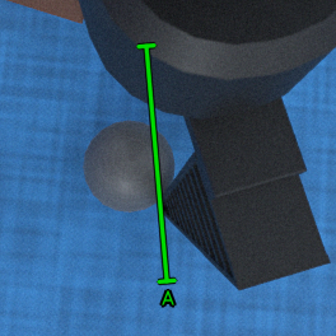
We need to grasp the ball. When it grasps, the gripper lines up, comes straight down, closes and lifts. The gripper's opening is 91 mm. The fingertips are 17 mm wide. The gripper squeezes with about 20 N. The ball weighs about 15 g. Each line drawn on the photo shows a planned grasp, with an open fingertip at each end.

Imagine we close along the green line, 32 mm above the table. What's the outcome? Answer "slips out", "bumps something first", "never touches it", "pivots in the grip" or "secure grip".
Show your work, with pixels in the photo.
Open fingertips: (146, 46) and (166, 281)
Way in: clear.
The fingers overlap it by 5 mm from their tips.
They meet a corner or a slope.
That's too steep for friction to hold.
Answer: slips out
